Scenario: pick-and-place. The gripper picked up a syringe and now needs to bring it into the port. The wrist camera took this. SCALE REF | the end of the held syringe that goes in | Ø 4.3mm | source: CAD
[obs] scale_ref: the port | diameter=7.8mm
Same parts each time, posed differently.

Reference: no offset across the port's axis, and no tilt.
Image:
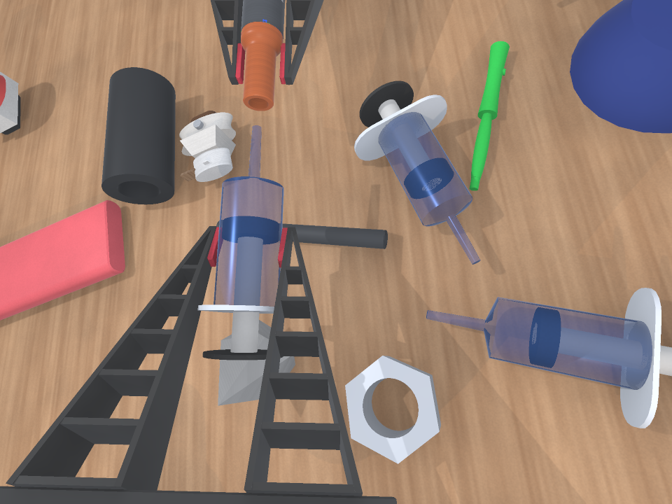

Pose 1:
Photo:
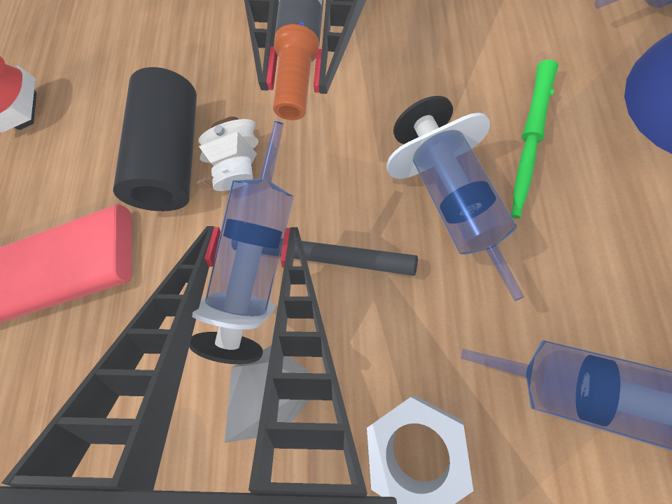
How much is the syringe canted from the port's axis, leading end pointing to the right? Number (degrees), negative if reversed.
+7

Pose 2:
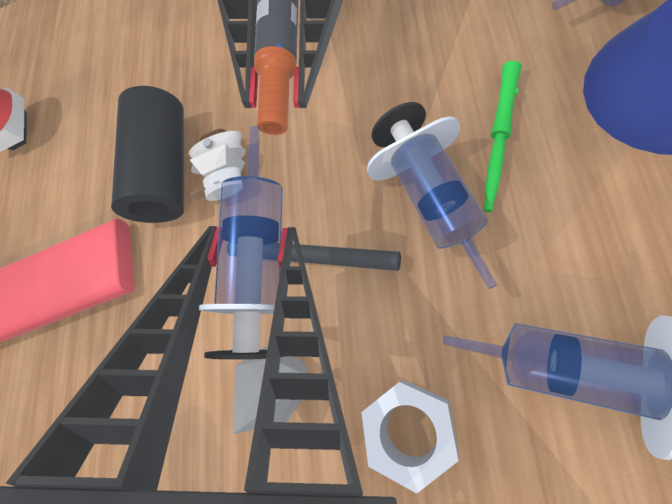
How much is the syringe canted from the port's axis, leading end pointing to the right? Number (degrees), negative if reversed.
-1

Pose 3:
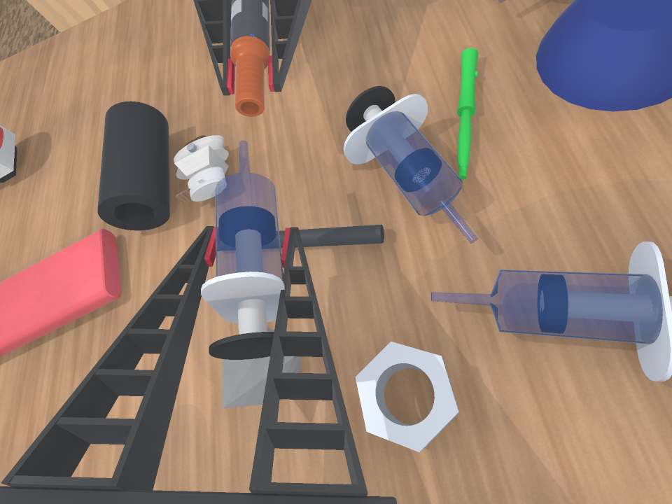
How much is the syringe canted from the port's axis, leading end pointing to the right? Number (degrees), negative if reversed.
-3

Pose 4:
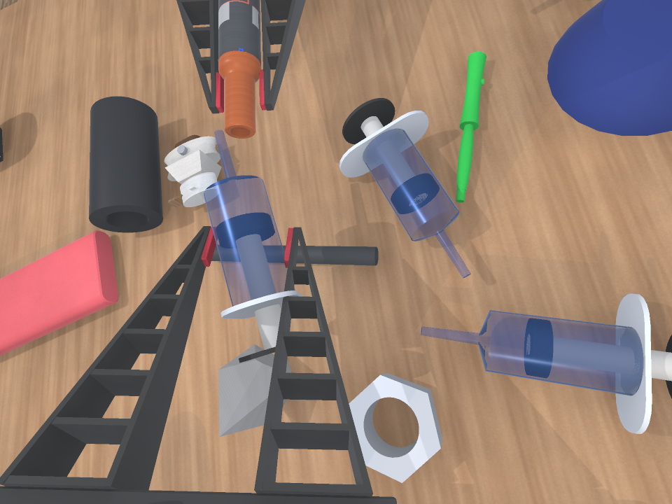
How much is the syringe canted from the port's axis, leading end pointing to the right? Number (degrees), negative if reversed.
-14

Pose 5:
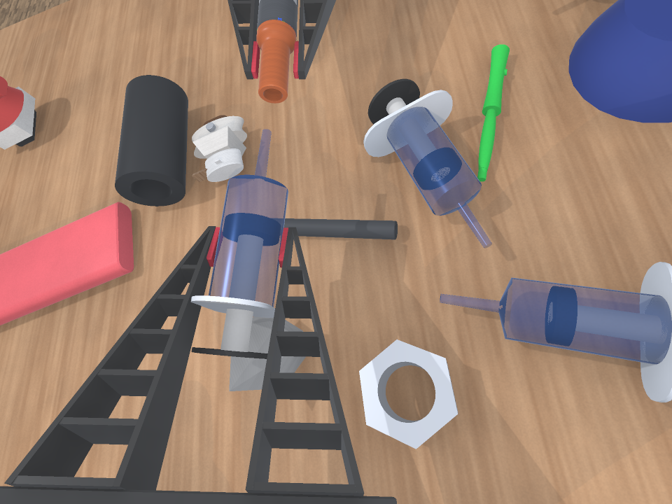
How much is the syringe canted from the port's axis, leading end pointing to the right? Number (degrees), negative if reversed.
+4
